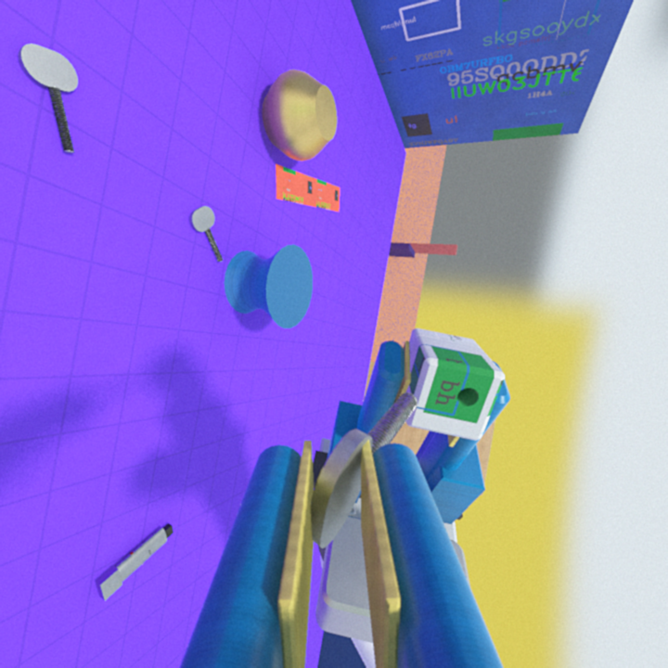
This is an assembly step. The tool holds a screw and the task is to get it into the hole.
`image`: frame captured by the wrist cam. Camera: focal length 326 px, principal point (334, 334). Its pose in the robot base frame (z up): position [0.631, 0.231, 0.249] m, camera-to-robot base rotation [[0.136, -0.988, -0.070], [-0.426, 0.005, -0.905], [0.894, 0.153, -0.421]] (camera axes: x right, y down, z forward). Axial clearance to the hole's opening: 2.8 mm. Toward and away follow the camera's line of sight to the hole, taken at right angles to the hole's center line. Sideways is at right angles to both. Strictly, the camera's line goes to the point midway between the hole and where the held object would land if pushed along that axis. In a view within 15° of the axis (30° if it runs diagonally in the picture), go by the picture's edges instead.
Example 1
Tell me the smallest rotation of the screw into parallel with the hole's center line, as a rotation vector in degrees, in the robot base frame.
[25, 8, -1]
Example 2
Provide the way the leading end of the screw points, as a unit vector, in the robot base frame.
[0.30, -0.95, 0.10]
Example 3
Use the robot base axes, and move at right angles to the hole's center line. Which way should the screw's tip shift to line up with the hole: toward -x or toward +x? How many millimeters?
+x, 3 mm
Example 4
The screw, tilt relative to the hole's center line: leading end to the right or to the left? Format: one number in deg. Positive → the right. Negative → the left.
24
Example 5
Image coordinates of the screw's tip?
(408, 400)
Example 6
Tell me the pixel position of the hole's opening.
(467, 397)
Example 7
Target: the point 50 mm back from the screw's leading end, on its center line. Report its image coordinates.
(319, 514)
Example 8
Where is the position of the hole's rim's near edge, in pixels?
(464, 388)
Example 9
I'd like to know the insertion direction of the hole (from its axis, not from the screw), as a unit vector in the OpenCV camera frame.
[0.10, -0.32, 0.94]
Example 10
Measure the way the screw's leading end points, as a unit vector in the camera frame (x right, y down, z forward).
[0.53, -0.28, 0.80]
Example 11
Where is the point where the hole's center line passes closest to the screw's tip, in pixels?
(470, 401)
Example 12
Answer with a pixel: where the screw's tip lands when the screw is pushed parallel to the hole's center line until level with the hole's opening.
(407, 396)
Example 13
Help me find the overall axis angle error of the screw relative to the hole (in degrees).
26°
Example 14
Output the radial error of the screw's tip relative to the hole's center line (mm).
19 mm
